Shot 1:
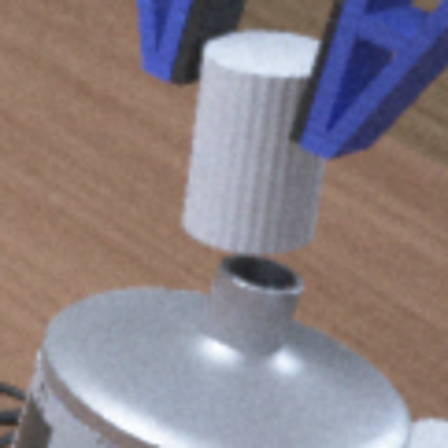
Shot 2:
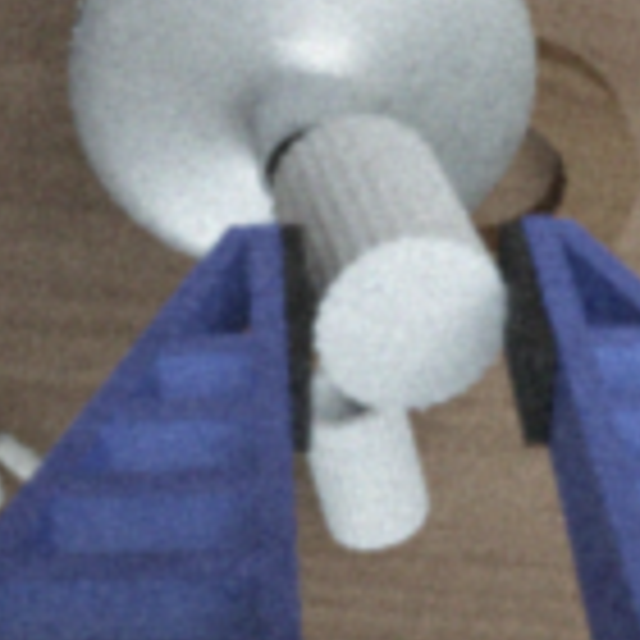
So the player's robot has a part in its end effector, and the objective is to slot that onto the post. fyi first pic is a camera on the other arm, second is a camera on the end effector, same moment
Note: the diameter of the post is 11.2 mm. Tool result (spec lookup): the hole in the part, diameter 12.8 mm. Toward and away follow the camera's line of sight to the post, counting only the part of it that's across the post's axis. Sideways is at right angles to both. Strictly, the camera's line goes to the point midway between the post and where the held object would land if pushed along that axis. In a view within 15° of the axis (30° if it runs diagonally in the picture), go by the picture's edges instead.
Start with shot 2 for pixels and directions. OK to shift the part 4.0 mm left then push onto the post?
Not yet. Tilt the part's tail end 8° left and 5° away from the camera, pivoting on its leading end. Then make that move, and push it straight on.

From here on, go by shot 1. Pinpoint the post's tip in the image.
x=262, y=272

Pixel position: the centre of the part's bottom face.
x=248, y=228

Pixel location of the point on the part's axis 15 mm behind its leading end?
x=262, y=125

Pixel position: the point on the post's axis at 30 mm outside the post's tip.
x=330, y=71

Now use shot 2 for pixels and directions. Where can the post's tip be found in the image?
x=311, y=169

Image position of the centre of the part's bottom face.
x=355, y=193

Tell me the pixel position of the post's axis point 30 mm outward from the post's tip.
x=327, y=353

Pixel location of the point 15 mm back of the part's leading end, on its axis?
x=387, y=267

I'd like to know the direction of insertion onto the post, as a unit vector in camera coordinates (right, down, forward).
[-0.07, -0.48, 0.87]

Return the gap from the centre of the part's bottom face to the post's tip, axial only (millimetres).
5.0

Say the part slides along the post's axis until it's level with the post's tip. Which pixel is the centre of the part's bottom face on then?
x=351, y=167

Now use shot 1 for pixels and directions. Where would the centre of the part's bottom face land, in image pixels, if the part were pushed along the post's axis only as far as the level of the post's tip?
x=237, y=260
